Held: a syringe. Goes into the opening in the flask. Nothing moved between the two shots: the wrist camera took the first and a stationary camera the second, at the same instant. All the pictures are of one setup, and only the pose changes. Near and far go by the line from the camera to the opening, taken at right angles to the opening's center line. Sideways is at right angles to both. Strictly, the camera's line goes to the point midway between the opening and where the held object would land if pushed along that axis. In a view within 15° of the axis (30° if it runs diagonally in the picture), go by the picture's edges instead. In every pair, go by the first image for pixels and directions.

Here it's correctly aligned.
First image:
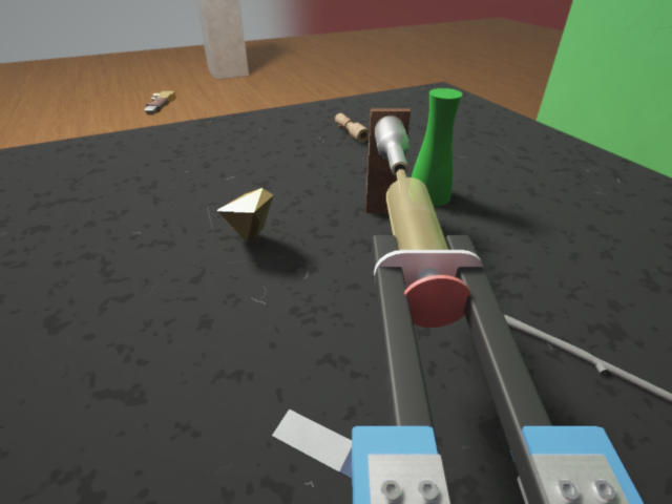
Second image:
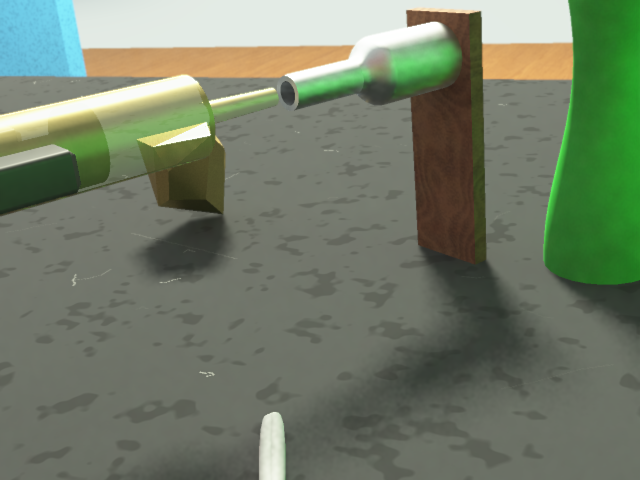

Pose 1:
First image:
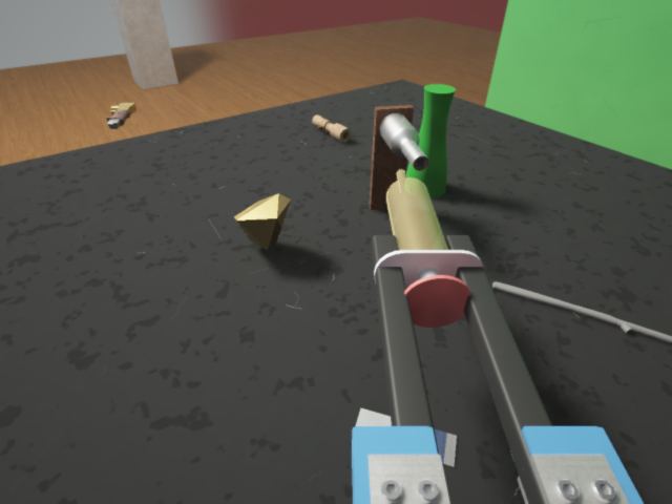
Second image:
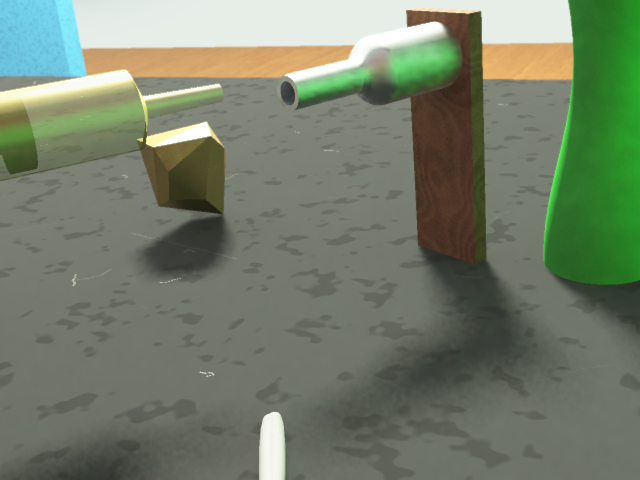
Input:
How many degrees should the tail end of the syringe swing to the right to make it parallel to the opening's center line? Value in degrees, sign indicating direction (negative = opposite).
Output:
8
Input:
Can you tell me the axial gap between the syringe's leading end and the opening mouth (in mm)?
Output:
11.2 mm

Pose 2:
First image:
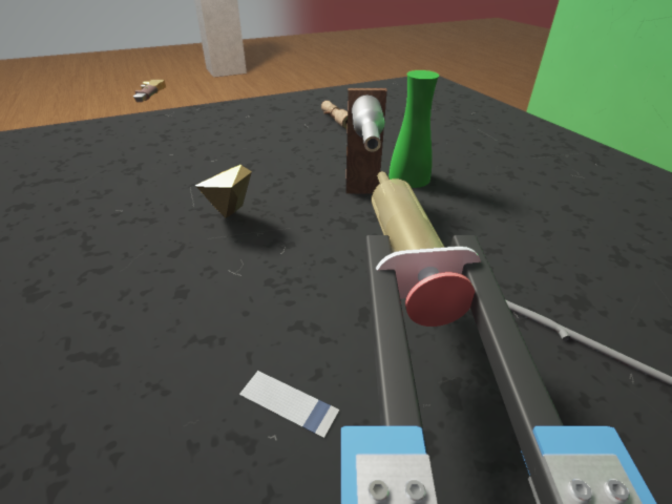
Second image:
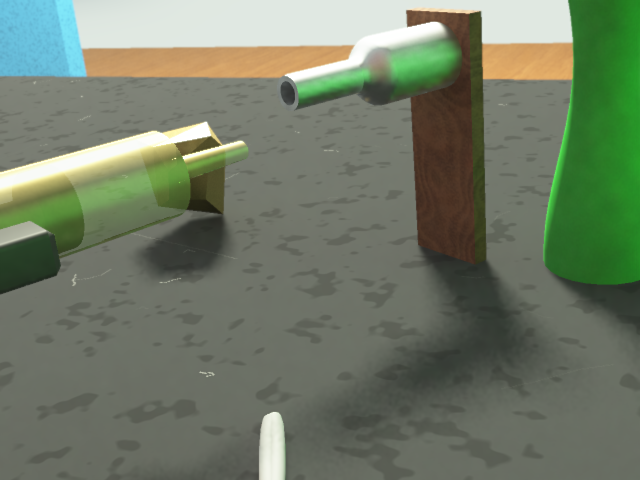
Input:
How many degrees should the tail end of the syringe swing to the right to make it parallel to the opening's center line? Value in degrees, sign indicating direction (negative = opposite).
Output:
-7
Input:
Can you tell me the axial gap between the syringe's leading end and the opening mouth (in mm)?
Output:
18.7 mm

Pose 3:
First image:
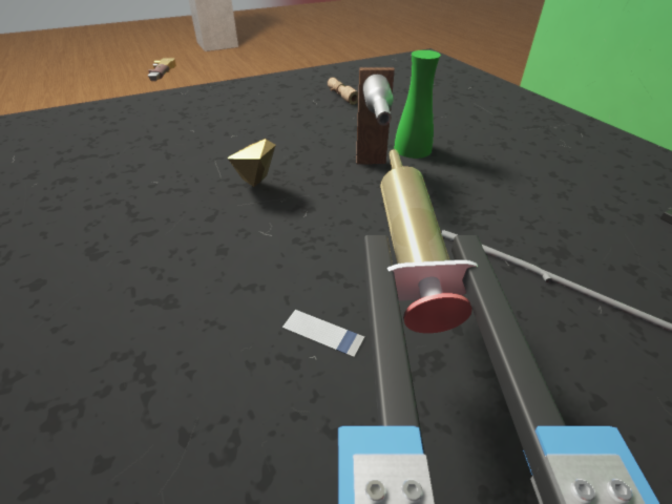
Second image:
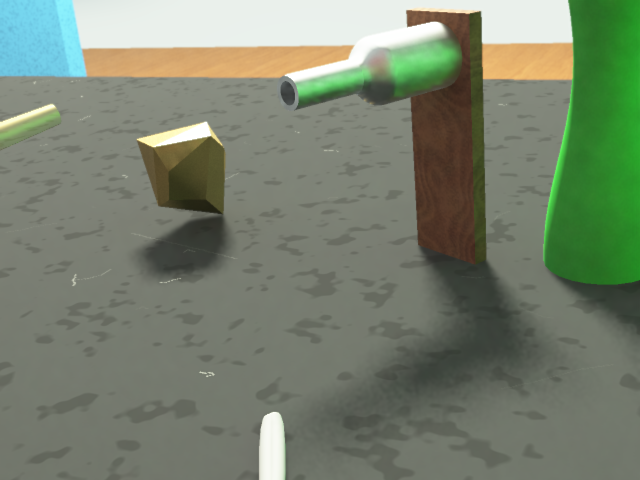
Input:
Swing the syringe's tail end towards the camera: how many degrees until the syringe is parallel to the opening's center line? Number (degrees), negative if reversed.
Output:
8
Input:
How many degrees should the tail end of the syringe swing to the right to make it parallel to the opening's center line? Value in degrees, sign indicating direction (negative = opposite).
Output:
0
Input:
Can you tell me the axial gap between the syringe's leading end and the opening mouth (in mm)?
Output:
61.8 mm

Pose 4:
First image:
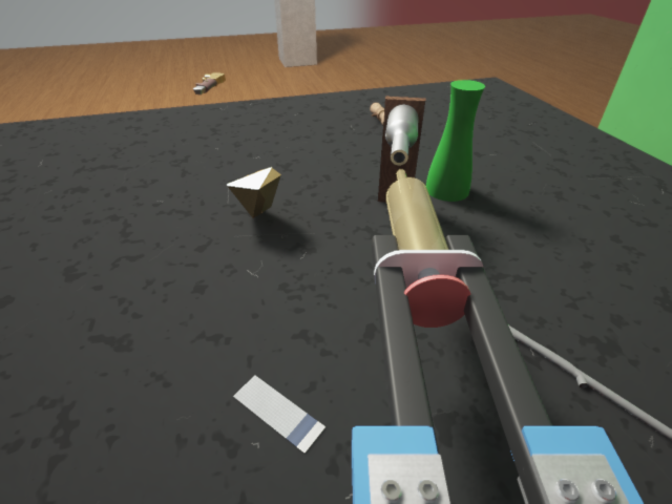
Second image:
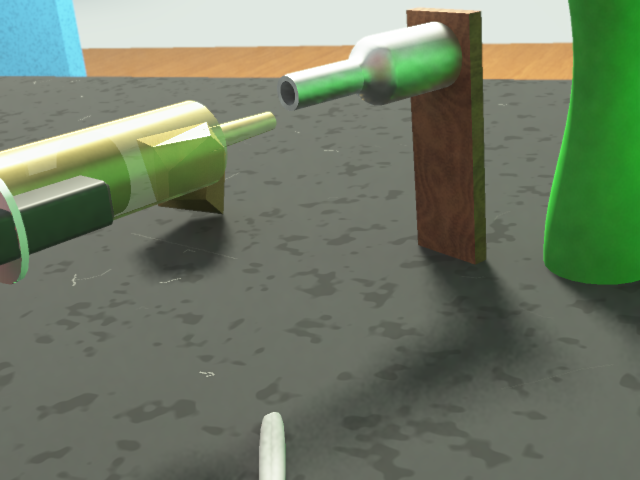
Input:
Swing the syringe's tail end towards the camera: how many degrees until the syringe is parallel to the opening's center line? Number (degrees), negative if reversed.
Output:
-1
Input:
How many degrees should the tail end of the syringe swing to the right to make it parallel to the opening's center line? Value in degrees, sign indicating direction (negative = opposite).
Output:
-10
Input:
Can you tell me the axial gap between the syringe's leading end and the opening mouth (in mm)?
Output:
7.7 mm
